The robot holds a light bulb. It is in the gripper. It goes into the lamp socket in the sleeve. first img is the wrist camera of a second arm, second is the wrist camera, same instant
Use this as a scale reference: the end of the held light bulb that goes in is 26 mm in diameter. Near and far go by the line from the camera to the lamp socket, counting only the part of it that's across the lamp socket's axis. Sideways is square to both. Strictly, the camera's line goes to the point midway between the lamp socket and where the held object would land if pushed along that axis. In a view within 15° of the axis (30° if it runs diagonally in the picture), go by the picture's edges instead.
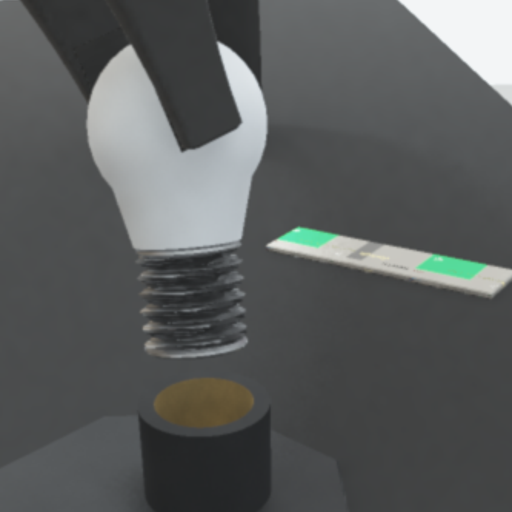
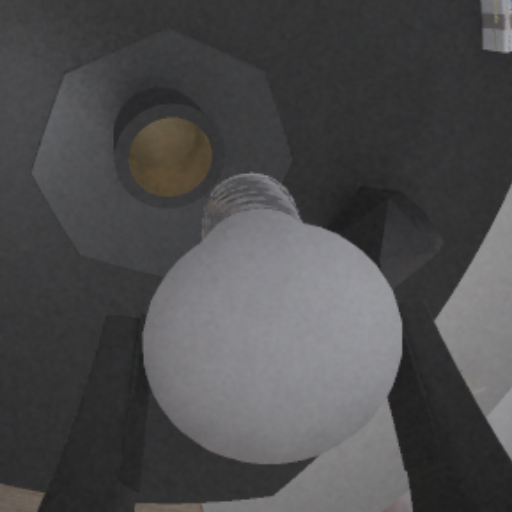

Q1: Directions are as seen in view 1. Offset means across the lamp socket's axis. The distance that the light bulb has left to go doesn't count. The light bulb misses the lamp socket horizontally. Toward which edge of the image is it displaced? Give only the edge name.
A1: left
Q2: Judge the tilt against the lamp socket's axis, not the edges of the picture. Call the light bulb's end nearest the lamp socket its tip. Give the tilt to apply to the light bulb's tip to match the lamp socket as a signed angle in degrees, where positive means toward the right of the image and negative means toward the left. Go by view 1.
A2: -2°
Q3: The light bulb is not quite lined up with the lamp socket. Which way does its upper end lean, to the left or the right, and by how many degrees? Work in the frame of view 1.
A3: To the left, 2°
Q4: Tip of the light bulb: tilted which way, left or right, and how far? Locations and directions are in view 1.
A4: 2° to the right
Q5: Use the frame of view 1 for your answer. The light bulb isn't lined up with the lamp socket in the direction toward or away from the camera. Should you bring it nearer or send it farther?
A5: Farther
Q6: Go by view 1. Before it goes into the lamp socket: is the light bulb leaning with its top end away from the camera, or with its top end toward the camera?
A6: away
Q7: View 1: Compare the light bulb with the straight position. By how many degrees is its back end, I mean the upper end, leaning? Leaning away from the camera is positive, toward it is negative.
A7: +15°
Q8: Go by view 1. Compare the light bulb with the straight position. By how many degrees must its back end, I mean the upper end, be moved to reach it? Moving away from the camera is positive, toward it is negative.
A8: -15°
